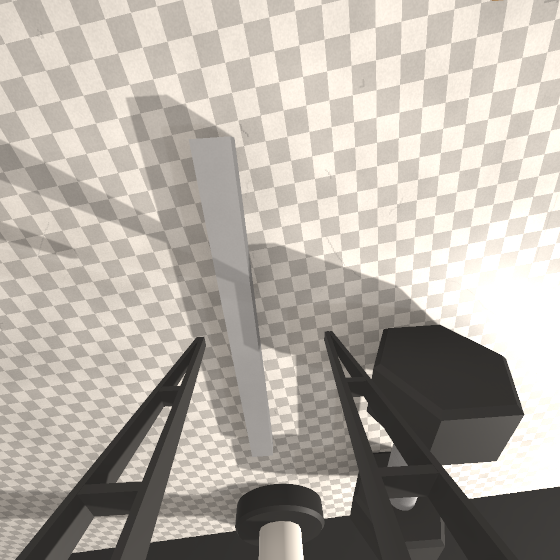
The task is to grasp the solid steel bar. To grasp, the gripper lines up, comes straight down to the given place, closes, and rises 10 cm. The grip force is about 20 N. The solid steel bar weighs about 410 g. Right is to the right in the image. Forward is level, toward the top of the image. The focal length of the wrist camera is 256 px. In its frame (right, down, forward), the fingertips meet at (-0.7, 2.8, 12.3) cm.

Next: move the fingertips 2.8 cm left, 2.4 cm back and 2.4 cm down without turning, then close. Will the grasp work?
Yes

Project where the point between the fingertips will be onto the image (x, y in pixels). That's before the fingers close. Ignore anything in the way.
(219, 344)

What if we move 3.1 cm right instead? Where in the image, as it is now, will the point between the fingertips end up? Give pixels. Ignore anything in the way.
(329, 336)

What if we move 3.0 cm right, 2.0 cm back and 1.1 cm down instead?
(320, 351)

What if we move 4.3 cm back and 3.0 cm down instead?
(267, 358)
